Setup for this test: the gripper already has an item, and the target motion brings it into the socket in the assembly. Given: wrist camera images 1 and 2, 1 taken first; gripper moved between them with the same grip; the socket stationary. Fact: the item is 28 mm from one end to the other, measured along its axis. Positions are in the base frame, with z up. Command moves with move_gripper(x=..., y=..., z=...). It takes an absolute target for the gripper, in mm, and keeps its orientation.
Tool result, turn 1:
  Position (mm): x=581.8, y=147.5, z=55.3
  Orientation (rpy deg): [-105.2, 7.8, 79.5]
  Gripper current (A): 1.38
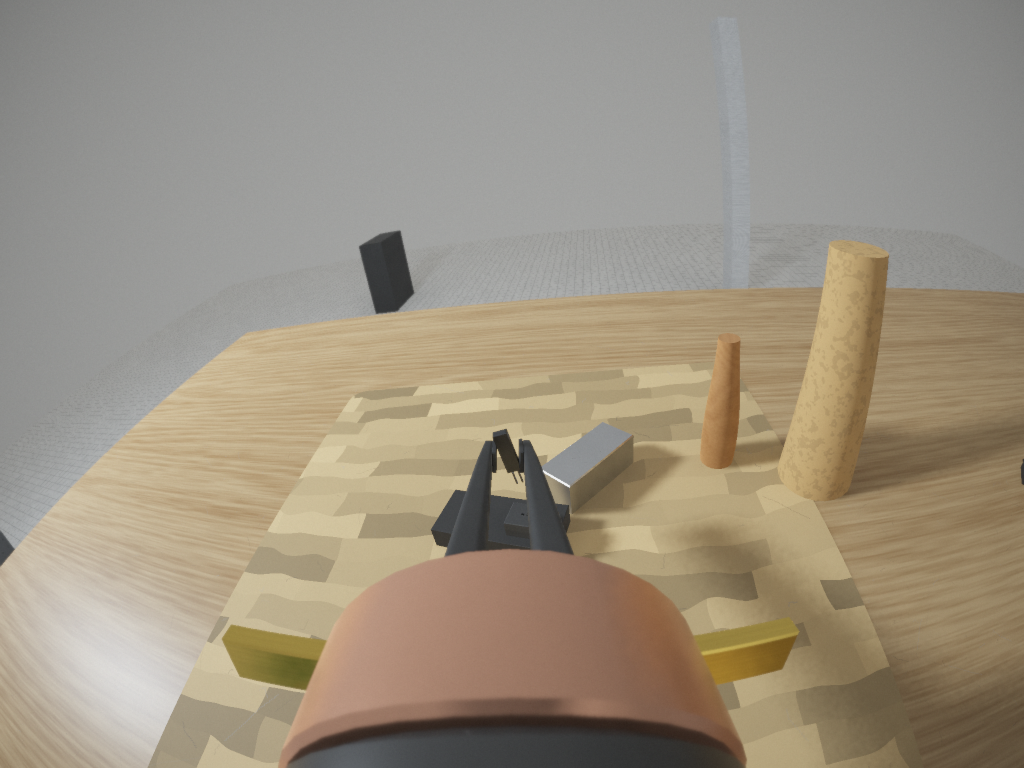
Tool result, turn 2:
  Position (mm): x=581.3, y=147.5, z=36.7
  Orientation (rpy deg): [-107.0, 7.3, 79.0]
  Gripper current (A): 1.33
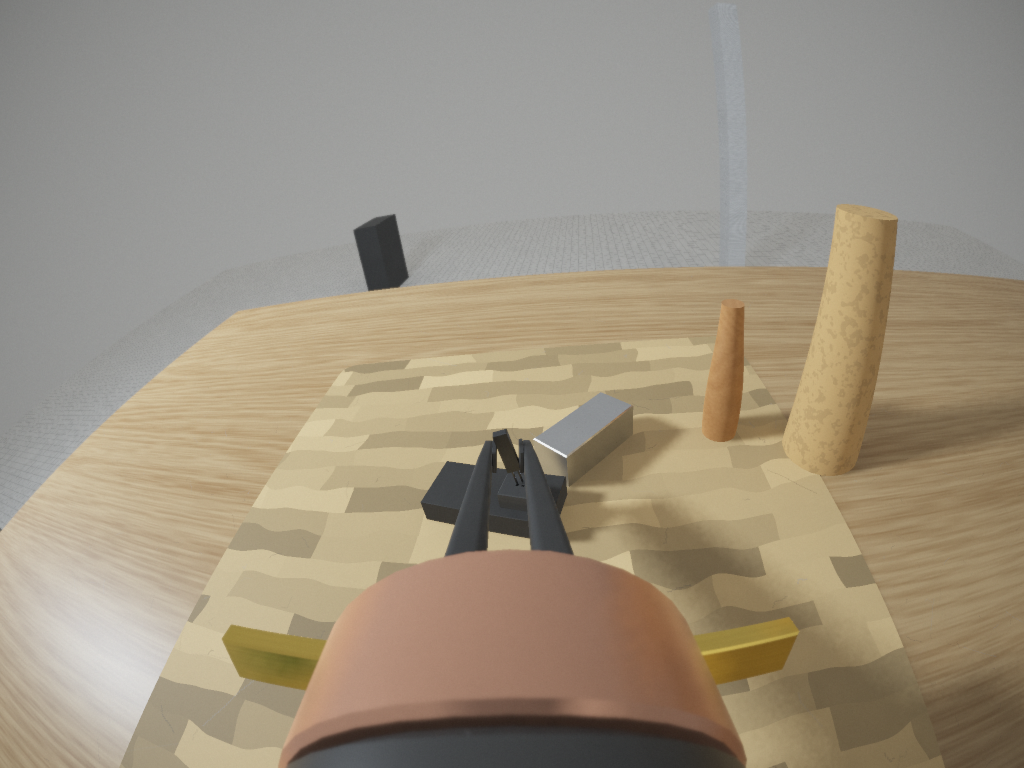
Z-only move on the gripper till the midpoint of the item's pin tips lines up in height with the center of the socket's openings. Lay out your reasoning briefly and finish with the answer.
Now at x=581.3, y=147.5, z=36.7
Move by x=0.0, y=0.0, z=-0.5
x: 581.3 + 0.0 = 581.3
y: 147.5 + 0.0 = 147.5
z: 36.7 - 0.5 = 36.2
Final answer: move_gripper(x=581.3, y=147.5, z=36.2)
